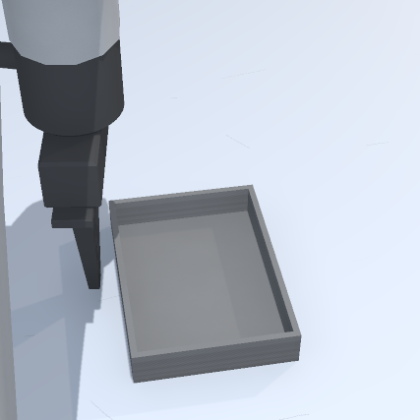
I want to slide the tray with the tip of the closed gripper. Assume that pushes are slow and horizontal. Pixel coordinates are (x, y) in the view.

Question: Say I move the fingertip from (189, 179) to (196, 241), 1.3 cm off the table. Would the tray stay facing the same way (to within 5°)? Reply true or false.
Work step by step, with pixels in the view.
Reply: In the view, it goes mostly down.
The center of mass is at (198, 280). Projected to the push's height, it's at (197, 274).
The push's line passes through the center of mass.
Pushing down, through the center of mass, slides it with almost no turn.
Answer: true
